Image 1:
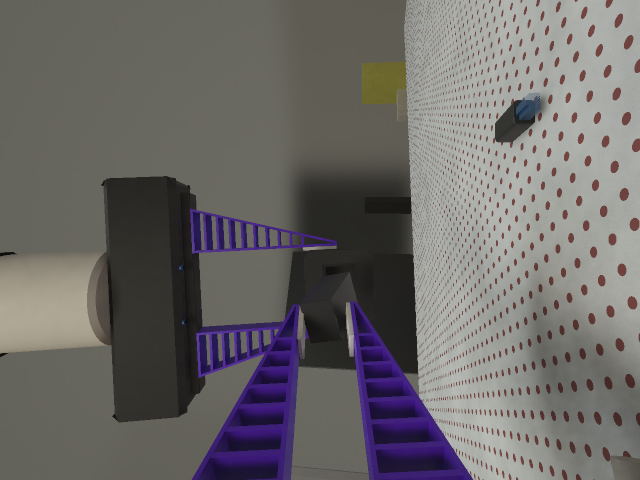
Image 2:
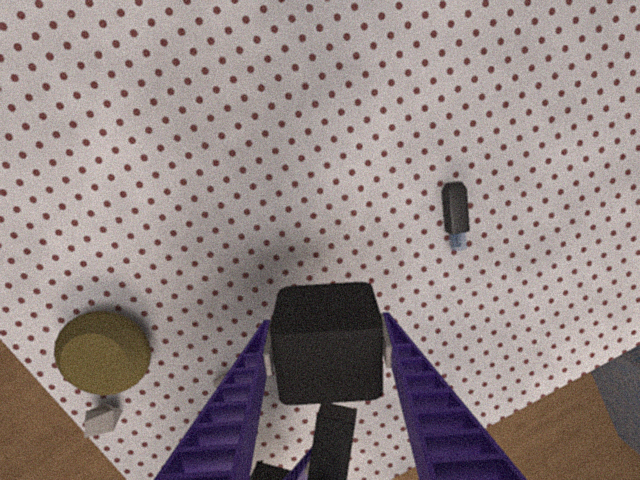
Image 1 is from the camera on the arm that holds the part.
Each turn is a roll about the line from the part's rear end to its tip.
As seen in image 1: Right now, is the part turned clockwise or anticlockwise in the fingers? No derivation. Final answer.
anticlockwise

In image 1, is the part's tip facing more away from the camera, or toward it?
away

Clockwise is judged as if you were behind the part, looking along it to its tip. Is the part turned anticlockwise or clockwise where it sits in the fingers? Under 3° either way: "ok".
anticlockwise
